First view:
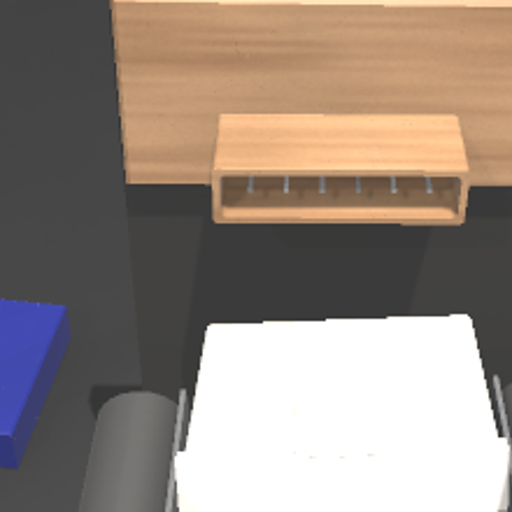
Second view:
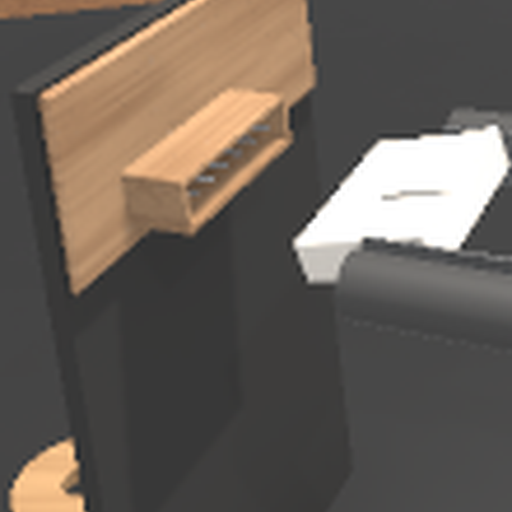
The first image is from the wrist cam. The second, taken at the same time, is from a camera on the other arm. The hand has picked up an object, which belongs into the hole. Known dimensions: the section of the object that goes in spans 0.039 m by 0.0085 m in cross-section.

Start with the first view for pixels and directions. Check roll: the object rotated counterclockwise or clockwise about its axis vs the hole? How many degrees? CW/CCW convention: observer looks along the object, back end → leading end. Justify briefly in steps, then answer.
Across its leading end, its midline runs from [208, 348] to [470, 338]
Matched to the hole, that would run from [208, 342] to [470, 345]
So it's rolled about 3° counterclockwise
Final answer: 3 deg counterclockwise
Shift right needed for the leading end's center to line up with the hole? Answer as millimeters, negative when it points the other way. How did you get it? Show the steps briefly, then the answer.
Leading end at [339, 343], hole at [340, 197]
Gap along the axis ≈ 23.6 mm
Pushed straight in, it lands at [335, 229]
Its miss has a component of 6.2 px left
Scale that way ≈ 5.98 px/mm
Offset = 6.2 / 5.98 = 1.0 mm
Final answer: +1.0
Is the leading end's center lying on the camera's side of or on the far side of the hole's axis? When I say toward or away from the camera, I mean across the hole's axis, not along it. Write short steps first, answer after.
The first view: leading end at [339, 343], hole at [340, 197]
The second view: leading end at [345, 208], hole at [240, 160]
Let g be the gap along the axis, d the offset away from the first view's camera, and s the offset to the right in the first view
s ≈ -1.0 mm
In the first view it looks 21.1 mm out along the axis: 0.68 g + 0.74 d = 21.1
In the second view it looks 6.4 mm across the axis (down is positive): 0.83 d - 0.55 s = 6.4
Solving: g = 23.4 mm, d = 7.0 mm
Final answer: Far side
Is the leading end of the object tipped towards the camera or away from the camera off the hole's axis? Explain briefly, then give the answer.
Leading end at [339, 343]
20 mm back along its center line: [342, 441]
If it were straight, that would be at [344, 468]
The difference has a component of 22.8 px towards the camera
At about 4.87 px/mm, that's 22.8 / 4.87 = 4.7 mm
Its back end leans asin(4.7 / 20) = 14° that way, so its leading end points away from the camera
Final answer: Away
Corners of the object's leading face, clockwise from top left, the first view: [206, 323], [470, 313], [470, 363], [210, 373]
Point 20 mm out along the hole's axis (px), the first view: [344, 290]
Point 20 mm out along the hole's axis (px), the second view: [326, 172]
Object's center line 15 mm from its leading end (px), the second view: [410, 203]
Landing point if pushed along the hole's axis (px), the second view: [243, 192]
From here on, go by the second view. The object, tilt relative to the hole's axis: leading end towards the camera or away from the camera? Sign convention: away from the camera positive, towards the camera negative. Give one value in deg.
+8
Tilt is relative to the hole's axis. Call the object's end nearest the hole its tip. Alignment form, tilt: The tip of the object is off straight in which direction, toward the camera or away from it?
The tip is off straight by 8° away from the camera.
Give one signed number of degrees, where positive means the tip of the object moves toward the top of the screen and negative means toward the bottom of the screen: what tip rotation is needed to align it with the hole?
11
